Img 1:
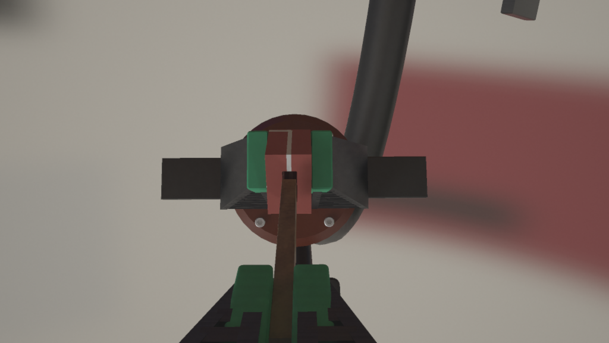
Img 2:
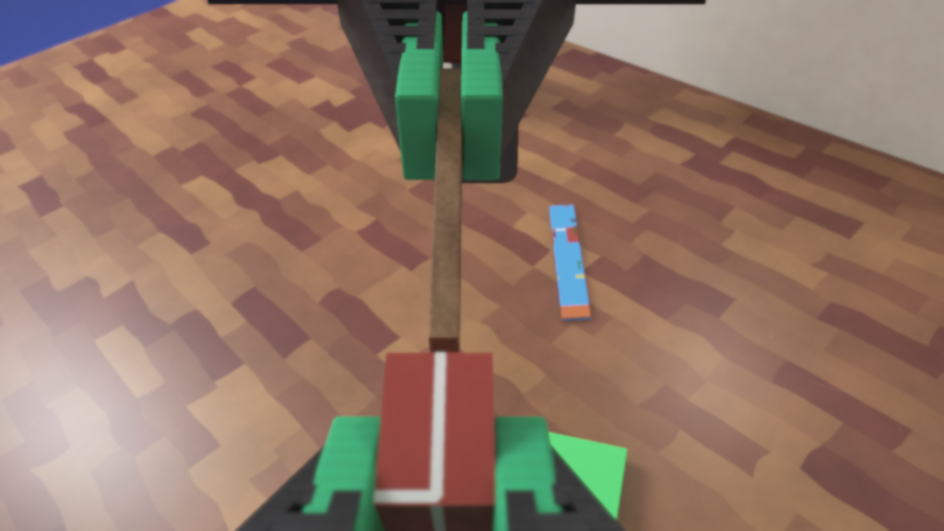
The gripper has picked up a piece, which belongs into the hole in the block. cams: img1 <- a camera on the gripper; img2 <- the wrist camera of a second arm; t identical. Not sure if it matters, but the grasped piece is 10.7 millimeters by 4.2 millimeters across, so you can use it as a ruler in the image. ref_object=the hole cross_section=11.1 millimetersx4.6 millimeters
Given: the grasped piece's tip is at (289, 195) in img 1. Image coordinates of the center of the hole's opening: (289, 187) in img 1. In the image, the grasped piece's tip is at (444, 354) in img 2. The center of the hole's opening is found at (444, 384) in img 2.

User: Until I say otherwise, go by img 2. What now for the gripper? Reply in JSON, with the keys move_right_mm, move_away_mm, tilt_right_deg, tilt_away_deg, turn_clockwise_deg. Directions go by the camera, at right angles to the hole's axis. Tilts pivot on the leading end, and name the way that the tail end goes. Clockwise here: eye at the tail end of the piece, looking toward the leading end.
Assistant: {"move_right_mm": 0.0, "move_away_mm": 0.0, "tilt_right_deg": 0, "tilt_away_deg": 0, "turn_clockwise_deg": 0}
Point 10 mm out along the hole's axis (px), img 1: (289, 204)
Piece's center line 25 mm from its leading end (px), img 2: (448, 220)
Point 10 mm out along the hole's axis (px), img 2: (445, 323)
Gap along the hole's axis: 4.7 mm
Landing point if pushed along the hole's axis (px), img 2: (444, 384)
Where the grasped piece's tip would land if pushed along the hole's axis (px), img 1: (289, 187)
